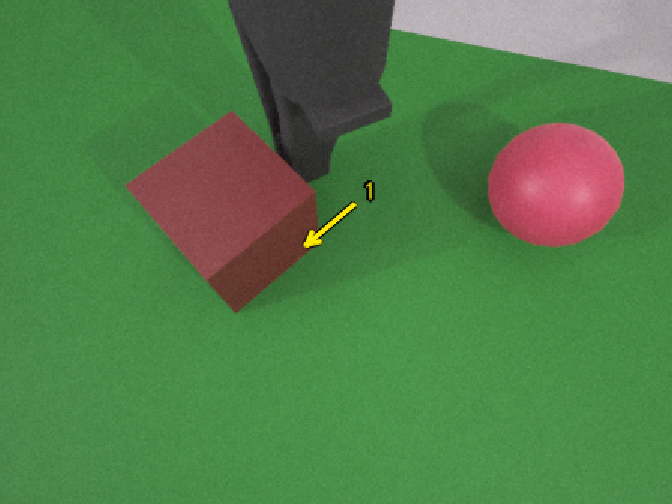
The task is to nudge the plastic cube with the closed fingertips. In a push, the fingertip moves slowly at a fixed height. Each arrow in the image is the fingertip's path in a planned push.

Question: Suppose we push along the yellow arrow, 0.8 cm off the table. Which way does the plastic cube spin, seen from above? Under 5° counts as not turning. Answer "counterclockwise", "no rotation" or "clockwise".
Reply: clockwise
